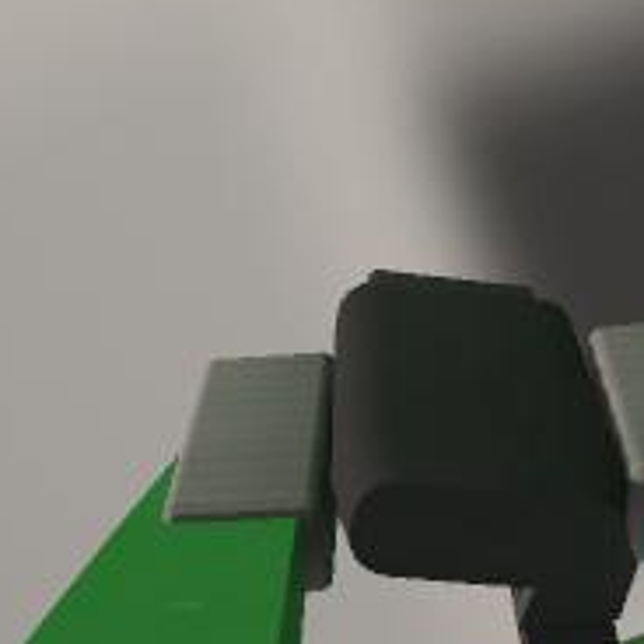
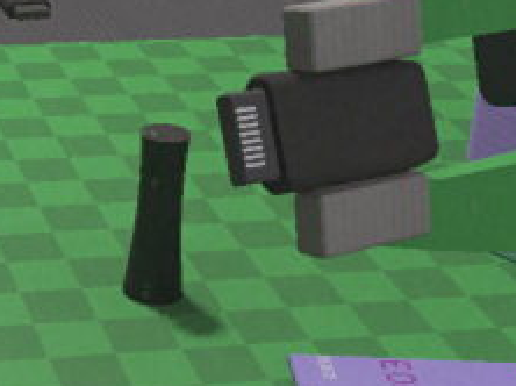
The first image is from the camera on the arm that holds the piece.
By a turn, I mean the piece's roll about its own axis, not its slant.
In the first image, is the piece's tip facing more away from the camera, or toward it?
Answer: Away
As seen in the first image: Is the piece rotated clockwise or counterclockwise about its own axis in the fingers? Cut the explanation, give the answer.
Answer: Clockwise
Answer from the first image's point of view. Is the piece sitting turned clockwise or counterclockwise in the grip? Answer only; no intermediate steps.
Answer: Clockwise
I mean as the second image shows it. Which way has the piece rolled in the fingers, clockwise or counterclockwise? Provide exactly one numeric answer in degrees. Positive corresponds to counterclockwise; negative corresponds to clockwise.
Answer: 13.2
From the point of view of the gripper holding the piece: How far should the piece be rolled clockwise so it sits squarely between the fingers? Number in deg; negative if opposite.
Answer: -13.2
